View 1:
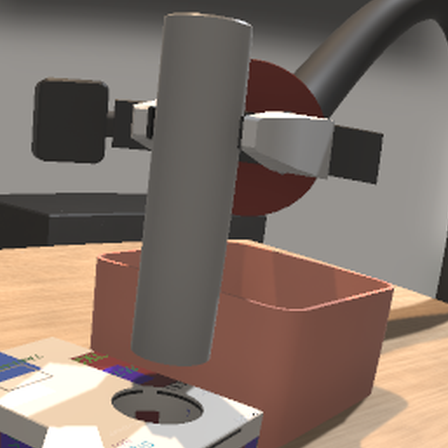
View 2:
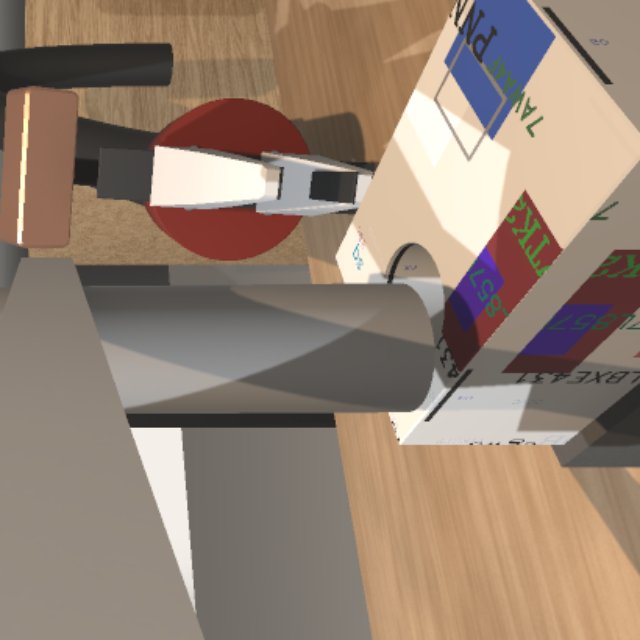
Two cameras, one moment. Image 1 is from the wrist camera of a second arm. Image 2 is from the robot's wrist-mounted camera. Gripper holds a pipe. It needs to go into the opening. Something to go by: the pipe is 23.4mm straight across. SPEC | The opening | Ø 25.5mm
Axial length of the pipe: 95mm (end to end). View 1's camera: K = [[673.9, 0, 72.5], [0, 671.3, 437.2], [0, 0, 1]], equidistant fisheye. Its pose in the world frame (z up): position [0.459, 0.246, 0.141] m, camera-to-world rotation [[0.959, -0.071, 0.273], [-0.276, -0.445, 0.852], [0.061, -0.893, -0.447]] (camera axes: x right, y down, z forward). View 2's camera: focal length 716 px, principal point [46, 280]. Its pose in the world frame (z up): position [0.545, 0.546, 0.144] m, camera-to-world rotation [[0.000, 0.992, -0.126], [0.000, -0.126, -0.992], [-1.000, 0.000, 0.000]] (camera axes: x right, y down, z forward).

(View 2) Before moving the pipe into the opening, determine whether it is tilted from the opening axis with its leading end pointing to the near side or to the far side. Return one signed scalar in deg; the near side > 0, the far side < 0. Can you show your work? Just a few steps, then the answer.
If it were straight, the pipe would be seen about 64° from end-on
It's seen about 65° from end-on
Its tail end leans 65 - 64 = 1° to the far side, so its leading end points to the near side
So: 1

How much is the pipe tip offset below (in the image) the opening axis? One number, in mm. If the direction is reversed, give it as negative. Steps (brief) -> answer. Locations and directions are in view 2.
Leading end at [401, 347], opening at [409, 304]
Gap along the axis ≈ 9.8 mm
Pushed straight in, it lands at [455, 347]
Its miss has a component of 42.4 px toward the bottom of the picture
Scale that way ≈ 5.16 px/mm
Offset = 42.4 / 5.16 = 8.2 mm
So: 8.2

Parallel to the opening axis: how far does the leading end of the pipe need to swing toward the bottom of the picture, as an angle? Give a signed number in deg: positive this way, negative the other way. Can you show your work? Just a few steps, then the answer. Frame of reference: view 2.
Leading end at [401, 347]
50 mm back along its center line: [127, 349]
If it were straight, that would be at [128, 347]
The difference has a component of 2.3 px toward the bottom of the picture
At about 5.47 px/mm, that's 2.3 / 5.47 = 0.4 mm
Its tail end leans asin(0.4 / 50) = 0° that way
So: 0

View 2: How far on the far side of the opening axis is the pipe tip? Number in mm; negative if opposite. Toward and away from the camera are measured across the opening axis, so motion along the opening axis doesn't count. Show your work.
View 2: leading end at [401, 347], opening at [409, 304]
View 1: leading end at [170, 351], opening at [157, 404]
Let g be the gap along the axis, d the offset away from view 2's camera, and s the offset downward in view 2
s ≈ 8.2 mm
In view 2 it looks 1.5 mm out along the axis: 0.89 g + 0.45 d - 0.01 s = 1.5
In view 1 it looks 15.9 mm out along the axis: 0.92 g - 0.36 d + 0.14 s = 15.9
Solving: g = 9.8 mm, d = -15.9 mm
So: -15.9

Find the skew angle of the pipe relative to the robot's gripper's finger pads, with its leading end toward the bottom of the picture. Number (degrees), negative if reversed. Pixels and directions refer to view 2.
-1
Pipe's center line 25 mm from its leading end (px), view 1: [181, 268]
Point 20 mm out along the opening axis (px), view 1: [165, 334]
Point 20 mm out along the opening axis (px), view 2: [312, 304]
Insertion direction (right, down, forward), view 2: [1.00, 0.00, 0.00]
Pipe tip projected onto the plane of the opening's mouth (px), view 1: [166, 382]

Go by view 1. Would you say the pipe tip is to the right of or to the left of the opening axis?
Right

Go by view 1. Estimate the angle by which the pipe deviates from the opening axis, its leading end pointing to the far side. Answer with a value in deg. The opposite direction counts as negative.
1
